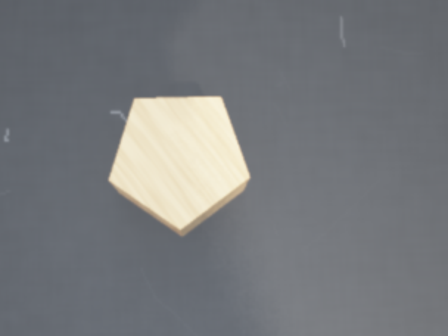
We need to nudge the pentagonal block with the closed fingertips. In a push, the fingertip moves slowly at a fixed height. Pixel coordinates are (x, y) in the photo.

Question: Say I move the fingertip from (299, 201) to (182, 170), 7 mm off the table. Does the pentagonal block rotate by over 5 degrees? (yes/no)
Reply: no
